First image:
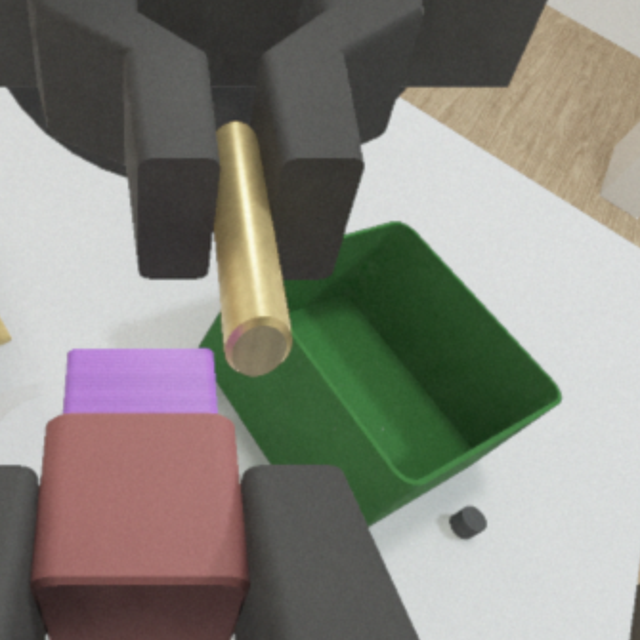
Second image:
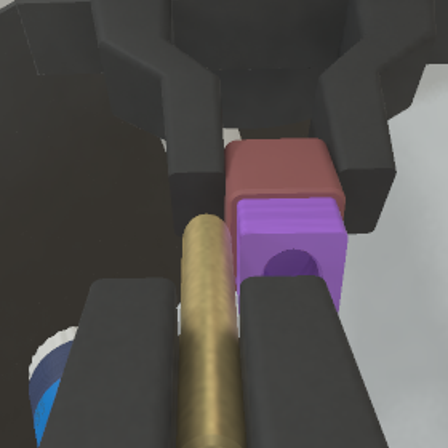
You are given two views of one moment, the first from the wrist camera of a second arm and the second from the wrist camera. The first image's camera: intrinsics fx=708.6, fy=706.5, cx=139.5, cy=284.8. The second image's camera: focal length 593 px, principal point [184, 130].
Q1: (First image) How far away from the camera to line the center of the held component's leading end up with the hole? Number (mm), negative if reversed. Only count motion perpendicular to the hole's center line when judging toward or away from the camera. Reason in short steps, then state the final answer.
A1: The first image: tip at [258, 351], hole at [139, 396]
The second image: tip at [206, 240], hole at [291, 282]
Let g be the gap along the axis, d the offset away from the first image's camera, and s the offset to the right in the first image
s ≈ 13.1 mm
In the first image it looks 4.6 mm out along the axis: 0.85 g - 0.53 d + 0.05 s = 4.6
In the second image it looks -7.5 mm out along the axis: 0.71 g + 0.68 d - 0.2 s = -7.5
Solving: g = 0.1 mm, d = -7.3 mm
Answer: 7.3
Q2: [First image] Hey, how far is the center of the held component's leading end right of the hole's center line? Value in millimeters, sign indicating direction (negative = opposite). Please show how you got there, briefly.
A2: Tip at [258, 351], hole at [139, 396]
Gap along the axis ≈ 0.2 mm
Pushed straight in, it lands at [259, 353]
Its miss has a component of 121.4 px right
Scale that way ≈ 9.24 px/mm
Offset = 121.4 / 9.24 = 13.1 mm
Answer: 13.1
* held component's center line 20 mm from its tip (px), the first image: [241, 219]
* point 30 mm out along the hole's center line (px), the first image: [139, 214]
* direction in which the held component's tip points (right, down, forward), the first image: [0.00, 0.76, -0.66]
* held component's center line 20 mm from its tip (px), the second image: [209, 356]
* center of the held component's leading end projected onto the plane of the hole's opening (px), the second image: [206, 239]
